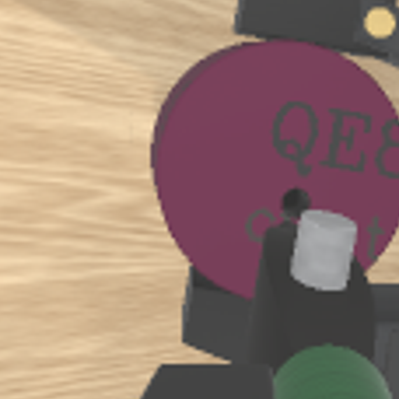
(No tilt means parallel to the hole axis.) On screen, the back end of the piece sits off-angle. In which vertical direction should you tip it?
Up
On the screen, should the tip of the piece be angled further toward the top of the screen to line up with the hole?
No
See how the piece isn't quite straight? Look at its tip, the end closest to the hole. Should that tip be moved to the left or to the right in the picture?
Left
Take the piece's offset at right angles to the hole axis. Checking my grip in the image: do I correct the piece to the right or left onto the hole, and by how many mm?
Right, 3.5 mm
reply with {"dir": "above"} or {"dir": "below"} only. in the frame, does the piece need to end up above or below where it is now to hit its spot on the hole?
{"dir": "above"}
